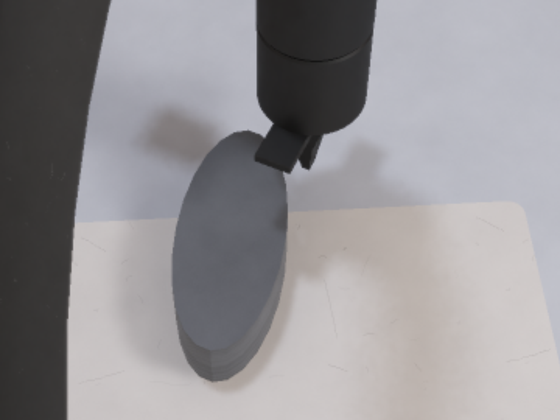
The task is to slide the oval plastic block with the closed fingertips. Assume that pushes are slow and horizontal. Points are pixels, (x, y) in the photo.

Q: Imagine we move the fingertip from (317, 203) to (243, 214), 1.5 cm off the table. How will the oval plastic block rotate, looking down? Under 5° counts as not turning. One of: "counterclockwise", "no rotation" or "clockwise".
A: counterclockwise
